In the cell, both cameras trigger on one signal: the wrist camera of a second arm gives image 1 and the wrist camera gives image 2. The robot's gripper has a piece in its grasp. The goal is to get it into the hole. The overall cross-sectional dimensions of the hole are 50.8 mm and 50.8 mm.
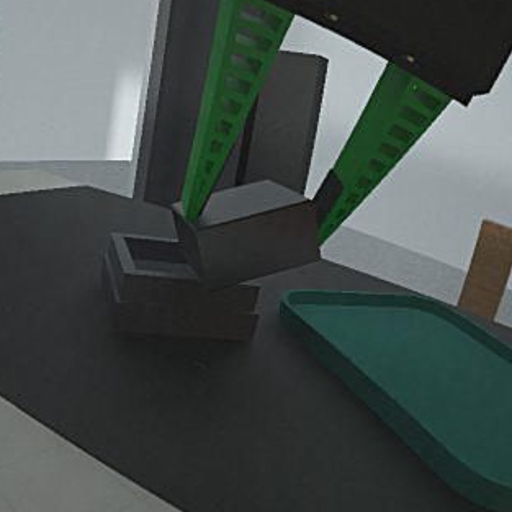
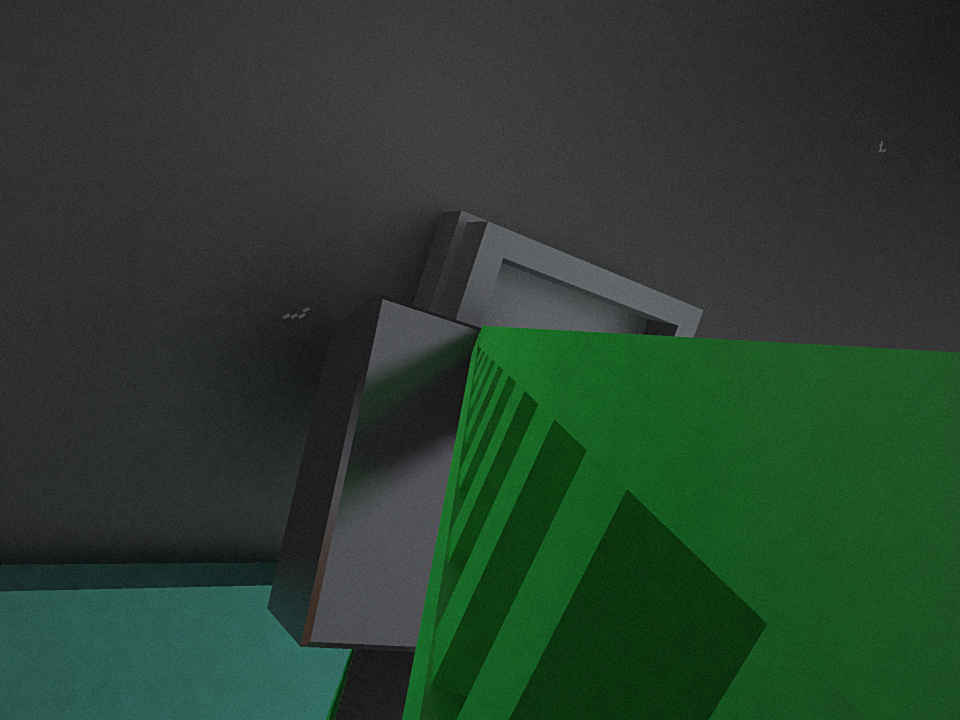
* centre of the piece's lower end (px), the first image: (247, 258)
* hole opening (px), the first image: (180, 256)
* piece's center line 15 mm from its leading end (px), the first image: (241, 225)
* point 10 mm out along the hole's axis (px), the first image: (183, 237)
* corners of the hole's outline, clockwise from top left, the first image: (123, 236), (215, 246), (244, 280), (136, 269)
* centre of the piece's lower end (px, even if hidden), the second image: (426, 482)
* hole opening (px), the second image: (561, 397)
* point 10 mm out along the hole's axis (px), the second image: (583, 409)
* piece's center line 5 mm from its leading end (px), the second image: (437, 482)
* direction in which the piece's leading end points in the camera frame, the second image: [-0.49, 0.16, 0.86]
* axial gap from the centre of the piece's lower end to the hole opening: 12 mm
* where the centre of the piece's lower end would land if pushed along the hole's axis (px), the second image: (409, 459)
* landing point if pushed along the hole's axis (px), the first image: (241, 284)
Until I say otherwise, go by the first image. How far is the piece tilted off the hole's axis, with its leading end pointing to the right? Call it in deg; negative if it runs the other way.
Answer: 21.3
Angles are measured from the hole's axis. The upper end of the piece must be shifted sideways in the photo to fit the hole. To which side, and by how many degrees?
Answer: Right, 21.3°
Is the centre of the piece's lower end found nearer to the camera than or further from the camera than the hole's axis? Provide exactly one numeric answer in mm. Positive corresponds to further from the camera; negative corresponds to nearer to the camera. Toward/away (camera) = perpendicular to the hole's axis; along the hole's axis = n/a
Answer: -22
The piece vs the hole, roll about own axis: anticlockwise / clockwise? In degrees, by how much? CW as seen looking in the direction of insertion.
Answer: 0.0 degrees
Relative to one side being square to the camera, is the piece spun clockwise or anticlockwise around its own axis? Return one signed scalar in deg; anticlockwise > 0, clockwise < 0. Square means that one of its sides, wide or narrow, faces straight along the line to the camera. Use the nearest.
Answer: 15.4
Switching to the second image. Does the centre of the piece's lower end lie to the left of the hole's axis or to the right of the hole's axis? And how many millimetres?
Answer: 37 mm left
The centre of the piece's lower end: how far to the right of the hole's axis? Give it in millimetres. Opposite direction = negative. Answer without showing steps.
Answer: -37
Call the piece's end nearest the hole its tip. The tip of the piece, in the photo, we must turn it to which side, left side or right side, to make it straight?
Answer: right
